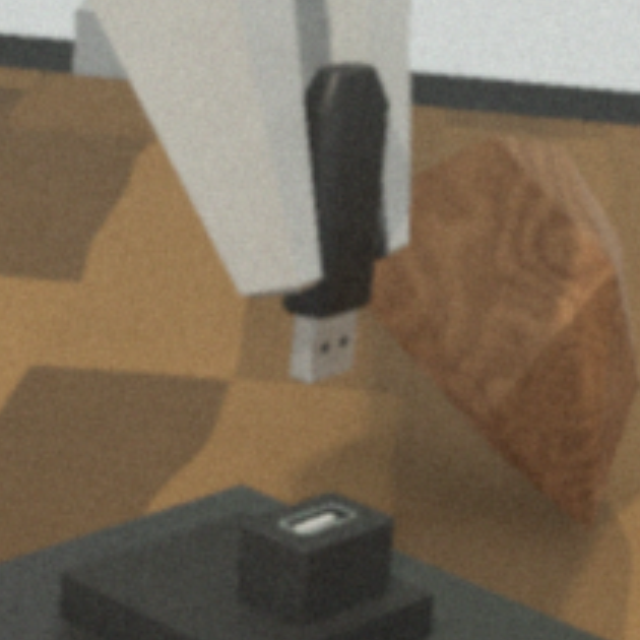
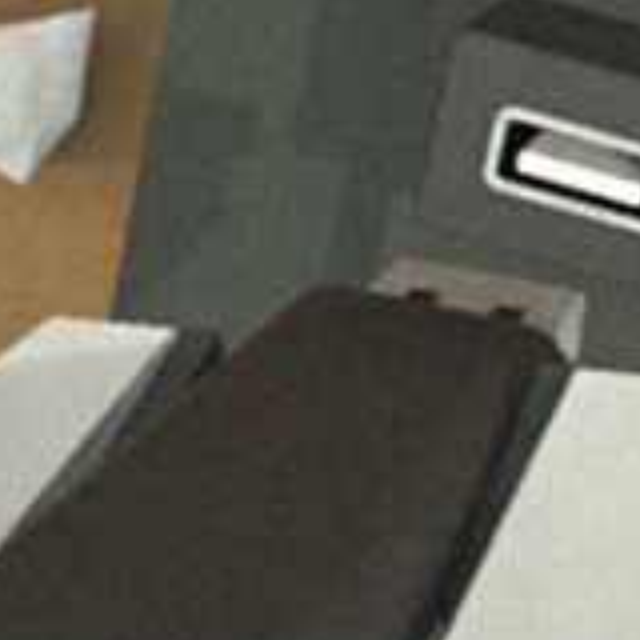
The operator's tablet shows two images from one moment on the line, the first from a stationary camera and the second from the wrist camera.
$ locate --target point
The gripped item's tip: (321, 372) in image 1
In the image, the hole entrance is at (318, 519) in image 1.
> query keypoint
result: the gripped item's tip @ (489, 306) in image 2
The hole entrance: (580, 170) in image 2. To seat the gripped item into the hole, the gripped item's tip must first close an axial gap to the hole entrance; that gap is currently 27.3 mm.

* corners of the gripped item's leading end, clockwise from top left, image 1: (289, 376), (332, 362), (352, 368), (310, 383)
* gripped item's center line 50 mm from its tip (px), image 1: (345, 85)
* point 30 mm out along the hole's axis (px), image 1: (330, 357)
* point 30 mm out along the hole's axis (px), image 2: (457, 306)
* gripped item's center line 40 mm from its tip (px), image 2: (221, 599)
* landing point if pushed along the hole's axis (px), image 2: (596, 182)
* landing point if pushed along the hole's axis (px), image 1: (310, 520)

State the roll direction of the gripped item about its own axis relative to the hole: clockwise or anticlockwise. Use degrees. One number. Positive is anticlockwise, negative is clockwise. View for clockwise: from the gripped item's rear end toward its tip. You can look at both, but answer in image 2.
6

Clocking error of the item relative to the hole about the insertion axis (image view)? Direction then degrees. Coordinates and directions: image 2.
CCW 6 deg

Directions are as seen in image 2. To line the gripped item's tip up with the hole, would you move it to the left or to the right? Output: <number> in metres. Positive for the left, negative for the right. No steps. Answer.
0.0012

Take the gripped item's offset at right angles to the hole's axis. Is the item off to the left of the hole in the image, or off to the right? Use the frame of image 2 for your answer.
It's off to the right.

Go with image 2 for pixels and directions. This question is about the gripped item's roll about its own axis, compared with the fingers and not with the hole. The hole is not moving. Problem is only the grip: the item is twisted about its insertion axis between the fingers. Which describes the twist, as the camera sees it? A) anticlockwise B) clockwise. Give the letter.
B

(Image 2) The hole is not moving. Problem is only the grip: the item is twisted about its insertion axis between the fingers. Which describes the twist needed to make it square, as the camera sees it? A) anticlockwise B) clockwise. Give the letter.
A

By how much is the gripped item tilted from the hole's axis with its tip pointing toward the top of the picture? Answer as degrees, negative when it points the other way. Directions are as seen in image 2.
-1
